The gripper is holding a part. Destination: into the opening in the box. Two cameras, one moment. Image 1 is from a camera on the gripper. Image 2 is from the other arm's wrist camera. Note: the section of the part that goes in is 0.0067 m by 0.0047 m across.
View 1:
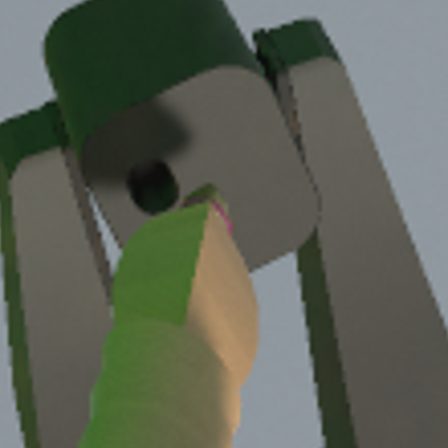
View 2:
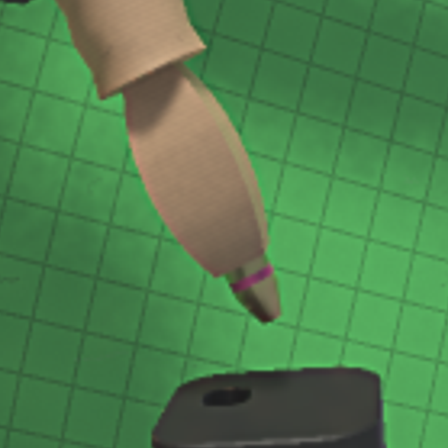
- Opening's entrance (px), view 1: (152, 187)
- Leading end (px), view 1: (211, 195)
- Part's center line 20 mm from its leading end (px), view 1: (183, 325)
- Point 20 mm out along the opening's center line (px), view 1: (193, 287)
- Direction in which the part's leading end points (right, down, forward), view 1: [-0.03, -0.66, 0.75]
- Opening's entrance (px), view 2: (226, 396)
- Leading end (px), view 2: (272, 318)
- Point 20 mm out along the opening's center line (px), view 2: (210, 207)
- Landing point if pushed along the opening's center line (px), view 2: (278, 391)
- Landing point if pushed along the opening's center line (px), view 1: (195, 159)

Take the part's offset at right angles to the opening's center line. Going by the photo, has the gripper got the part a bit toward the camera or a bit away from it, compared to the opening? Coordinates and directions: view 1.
A bit toward the camera, 1.1 mm.

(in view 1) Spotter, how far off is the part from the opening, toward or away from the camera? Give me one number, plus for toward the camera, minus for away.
+1.1 mm

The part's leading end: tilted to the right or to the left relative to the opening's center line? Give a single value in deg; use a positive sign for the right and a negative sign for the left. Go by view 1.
23

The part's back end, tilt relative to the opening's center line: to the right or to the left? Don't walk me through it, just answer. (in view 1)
Left

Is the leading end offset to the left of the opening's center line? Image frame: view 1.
No

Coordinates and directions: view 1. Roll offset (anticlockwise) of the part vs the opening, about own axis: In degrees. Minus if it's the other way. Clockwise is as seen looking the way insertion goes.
3
